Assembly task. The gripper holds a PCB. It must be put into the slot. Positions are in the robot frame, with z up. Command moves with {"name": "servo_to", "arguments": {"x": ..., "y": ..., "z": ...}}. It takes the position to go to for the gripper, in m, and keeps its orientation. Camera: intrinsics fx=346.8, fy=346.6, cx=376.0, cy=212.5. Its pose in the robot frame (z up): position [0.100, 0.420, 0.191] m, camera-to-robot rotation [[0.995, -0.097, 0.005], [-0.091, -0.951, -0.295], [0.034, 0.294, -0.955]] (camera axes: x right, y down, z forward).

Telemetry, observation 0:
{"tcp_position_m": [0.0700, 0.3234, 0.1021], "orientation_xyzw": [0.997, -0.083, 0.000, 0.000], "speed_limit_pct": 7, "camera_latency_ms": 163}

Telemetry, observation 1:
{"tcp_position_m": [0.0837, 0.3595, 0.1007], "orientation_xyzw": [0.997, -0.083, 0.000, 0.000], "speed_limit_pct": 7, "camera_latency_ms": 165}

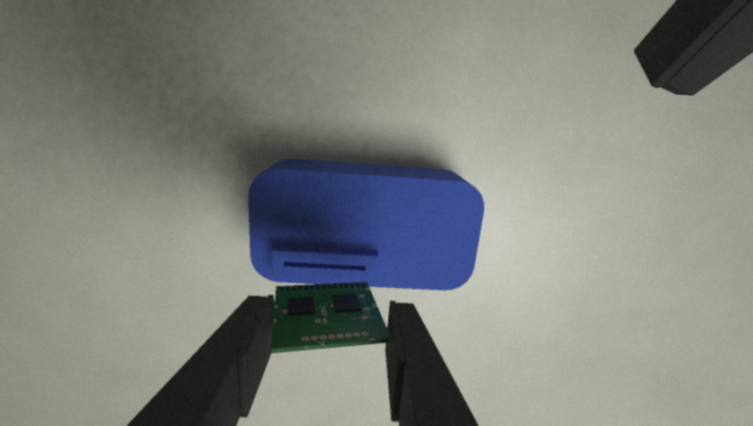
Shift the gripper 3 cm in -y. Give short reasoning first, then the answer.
Now at [0.0837, 0.3595, 0.1007]
Move by [0.0000, -0.0300, 0.0000]
x: 0.0837 + 0.0000 = 0.0837
y: 0.3595 - 0.0300 = 0.3295
z: 0.1007 + 0.0000 = 0.1007
=> {"name": "servo_to", "arguments": {"x": 0.0837, "y": 0.3295, "z": 0.1007}}
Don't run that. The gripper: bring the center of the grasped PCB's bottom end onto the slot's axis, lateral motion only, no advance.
{"name": "servo_to", "arguments": {"x": 0.0828, "y": 0.3599, "z": 0.1007}}
